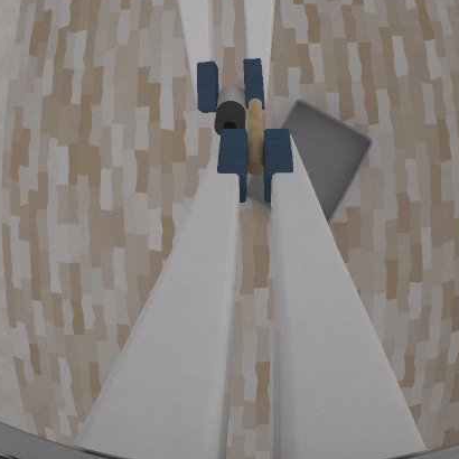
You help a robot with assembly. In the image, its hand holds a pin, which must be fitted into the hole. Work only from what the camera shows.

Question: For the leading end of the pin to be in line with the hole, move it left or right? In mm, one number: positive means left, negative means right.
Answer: 9.4

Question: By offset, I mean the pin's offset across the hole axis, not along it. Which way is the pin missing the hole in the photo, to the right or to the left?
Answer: It's missing it to the right.

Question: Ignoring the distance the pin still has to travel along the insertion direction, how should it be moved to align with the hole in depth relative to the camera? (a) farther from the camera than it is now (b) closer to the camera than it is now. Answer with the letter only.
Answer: a

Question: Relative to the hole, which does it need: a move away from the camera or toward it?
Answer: away
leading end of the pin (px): [255, 104]
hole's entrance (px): [229, 126]
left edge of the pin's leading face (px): [248, 103]
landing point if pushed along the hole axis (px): [255, 102]
